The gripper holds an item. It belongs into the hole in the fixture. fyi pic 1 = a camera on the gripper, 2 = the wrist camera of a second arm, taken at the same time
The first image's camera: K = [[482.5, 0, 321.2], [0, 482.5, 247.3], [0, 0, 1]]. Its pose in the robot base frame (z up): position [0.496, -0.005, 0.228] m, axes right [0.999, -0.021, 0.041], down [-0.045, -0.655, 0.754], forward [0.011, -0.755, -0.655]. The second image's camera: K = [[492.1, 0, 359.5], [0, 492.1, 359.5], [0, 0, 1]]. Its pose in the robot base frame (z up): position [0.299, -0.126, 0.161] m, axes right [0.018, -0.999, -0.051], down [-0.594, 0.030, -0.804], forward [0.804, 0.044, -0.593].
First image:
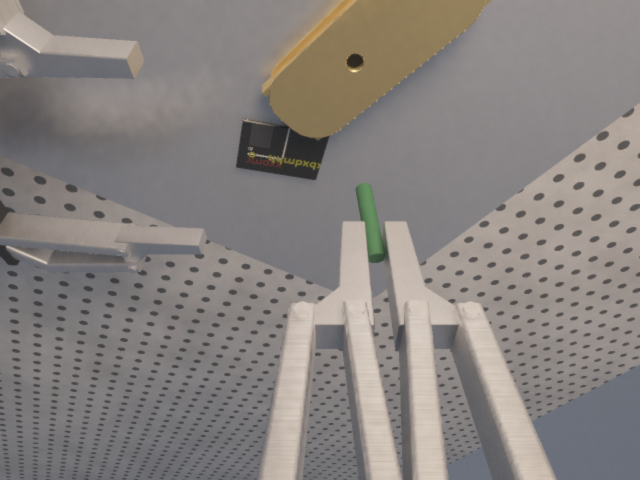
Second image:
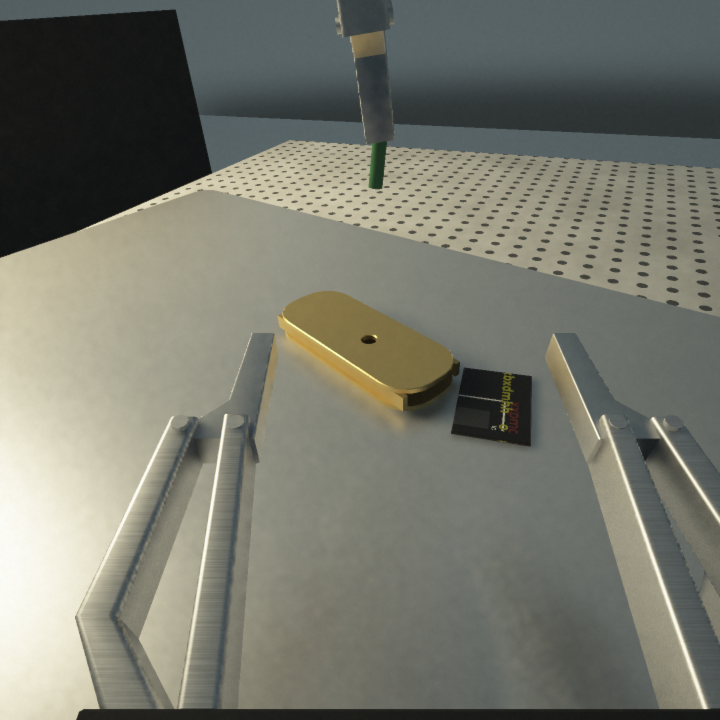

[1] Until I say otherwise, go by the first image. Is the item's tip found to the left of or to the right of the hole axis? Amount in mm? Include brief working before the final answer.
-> Tip at x=363, y=188, hole at x=355, y=62
Gap along the axis ≈ 81.1 mm
Pushed straight in, it lands at x=347, y=74
Its miss has a component of 9.7 px to the left
Scale that way ≈ 2.12 px/mm
Offset = 9.7 / 2.12 = 4.6 mm
=> left, 4.6 mm
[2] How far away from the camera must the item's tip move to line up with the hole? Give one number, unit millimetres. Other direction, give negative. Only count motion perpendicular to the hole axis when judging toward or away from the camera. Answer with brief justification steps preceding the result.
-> The first image: tip at x=363, y=188, hole at x=355, y=62
The second image: tip at x=375, y=187, hole at x=369, y=339
Let g be the gap along the axis, d the offset away from the first image's camera, and s the offset to the right in the first image
s ≈ -4.6 mm
In the first image it looks 43.5 mm out along the axis: 0.48 g + 0.88 d + 0.02 s = 43.5
In the second image it looks 65.1 mm out along the axis: 0.83 g + 0.08 d + 0.55 s = 65.1
Solving: g = 81.0 mm, d = 5.4 mm
=> -5.4
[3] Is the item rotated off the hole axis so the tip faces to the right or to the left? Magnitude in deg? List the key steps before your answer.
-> Tip at x=363, y=188
30 mm back along its center line: x=376, y=256
If it were straight, that would be at x=372, y=249
The difference has a component of 2.6 px to the right
At about 3.02 px/mm, that's 2.6 / 3.02 = 0.9 mm
Its back end leans asin(0.9 / 30) = 2° that way, so its tip points to the left
=> left, 2°
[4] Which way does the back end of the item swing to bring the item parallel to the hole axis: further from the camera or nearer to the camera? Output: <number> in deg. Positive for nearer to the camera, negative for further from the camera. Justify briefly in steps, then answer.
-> Tip at x=363, y=188
30 mm back along its center line: x=376, y=256
If it were straight, that would be at x=372, y=249
The difference has a component of 7.6 px further from the camera
At about 1.92 px/mm, that's 7.6 / 1.92 = 4.0 mm
Its back end leans asin(4.0 / 30) = 8° that way, so its tip points nearer to the camera
=> 8
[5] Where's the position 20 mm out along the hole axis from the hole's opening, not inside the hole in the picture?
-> x=358, y=85
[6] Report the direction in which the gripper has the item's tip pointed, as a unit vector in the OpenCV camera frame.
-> [-0.09, -0.83, 0.55]
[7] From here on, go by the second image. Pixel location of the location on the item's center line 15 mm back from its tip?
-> x=378, y=150
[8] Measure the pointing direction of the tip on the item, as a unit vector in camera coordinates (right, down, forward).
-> [-0.08, 0.83, 0.55]
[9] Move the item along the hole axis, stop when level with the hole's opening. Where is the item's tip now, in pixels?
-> x=380, y=342
